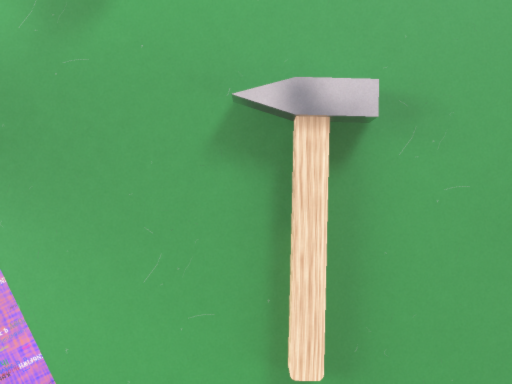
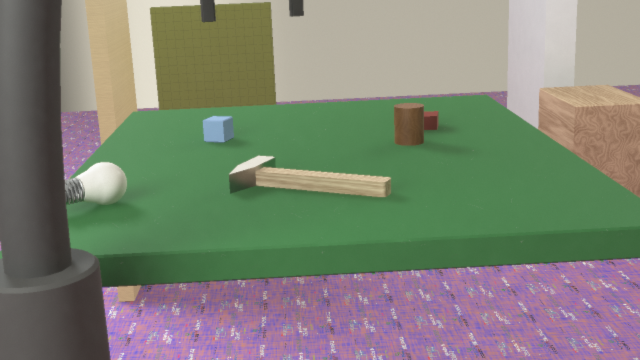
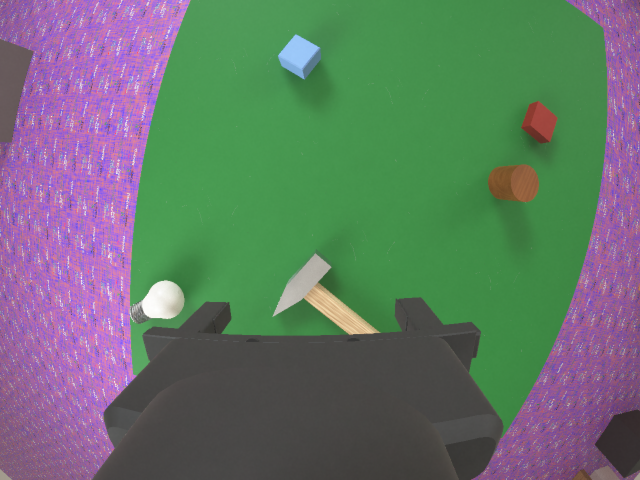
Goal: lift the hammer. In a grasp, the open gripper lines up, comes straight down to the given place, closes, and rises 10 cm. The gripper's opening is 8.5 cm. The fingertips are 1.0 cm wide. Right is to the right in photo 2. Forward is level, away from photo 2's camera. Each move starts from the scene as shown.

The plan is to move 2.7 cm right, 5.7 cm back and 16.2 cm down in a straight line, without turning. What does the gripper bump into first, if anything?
The hammer

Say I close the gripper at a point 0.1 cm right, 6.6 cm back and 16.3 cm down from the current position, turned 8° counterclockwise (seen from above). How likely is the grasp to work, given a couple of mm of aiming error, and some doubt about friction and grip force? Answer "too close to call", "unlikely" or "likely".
too close to call

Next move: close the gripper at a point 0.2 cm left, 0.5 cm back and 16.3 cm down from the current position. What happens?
It slips out as the fingers close.

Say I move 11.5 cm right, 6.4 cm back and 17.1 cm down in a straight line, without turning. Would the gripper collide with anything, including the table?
Yes.

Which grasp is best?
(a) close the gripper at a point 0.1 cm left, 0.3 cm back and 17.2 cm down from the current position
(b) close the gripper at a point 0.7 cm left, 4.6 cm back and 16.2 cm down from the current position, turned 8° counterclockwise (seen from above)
(b)

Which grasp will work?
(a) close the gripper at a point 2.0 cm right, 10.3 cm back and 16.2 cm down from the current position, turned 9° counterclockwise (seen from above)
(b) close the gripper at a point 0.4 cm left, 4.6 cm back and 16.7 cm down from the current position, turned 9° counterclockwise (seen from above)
(b)
